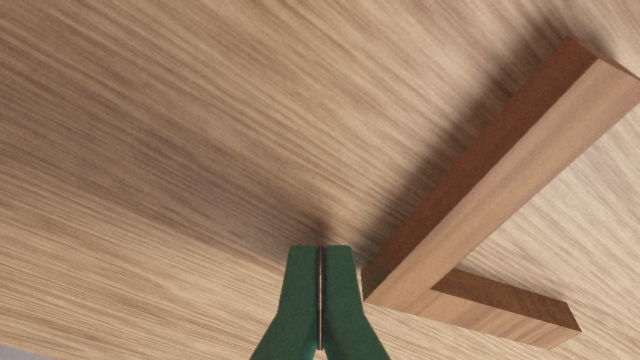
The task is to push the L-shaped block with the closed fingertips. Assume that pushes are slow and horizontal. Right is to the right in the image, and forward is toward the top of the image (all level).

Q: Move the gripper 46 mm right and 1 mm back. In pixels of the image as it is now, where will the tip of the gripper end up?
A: [466, 271]

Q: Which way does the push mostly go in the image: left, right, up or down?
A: right

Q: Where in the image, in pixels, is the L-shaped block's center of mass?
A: [477, 255]

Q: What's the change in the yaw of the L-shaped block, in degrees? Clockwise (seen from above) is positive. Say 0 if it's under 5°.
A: -27

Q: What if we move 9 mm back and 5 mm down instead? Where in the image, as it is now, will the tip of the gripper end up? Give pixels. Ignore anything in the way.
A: [320, 272]

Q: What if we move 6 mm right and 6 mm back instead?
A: [339, 280]

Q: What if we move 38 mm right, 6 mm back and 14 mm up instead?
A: [448, 321]

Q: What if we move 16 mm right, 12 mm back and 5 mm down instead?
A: [366, 278]

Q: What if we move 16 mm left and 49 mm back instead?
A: [281, 342]
